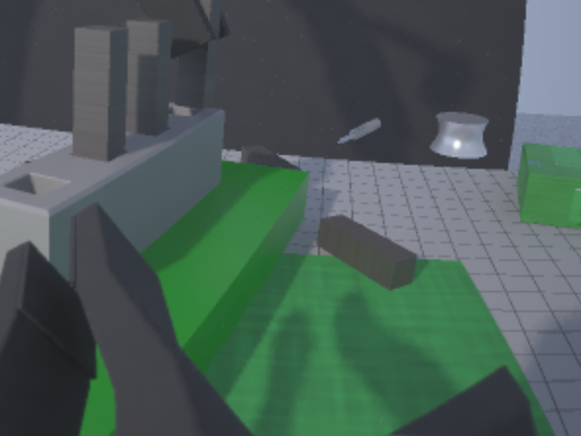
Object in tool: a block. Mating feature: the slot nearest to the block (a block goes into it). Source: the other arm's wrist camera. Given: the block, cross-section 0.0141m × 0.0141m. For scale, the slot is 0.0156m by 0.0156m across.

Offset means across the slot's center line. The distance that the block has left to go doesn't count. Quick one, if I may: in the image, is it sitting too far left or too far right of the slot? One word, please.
right
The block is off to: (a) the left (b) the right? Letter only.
b
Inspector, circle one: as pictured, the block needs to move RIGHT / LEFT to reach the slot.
Left
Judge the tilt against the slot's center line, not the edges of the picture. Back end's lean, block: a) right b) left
a
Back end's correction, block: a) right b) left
b
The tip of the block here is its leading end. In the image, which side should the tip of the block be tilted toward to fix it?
Right
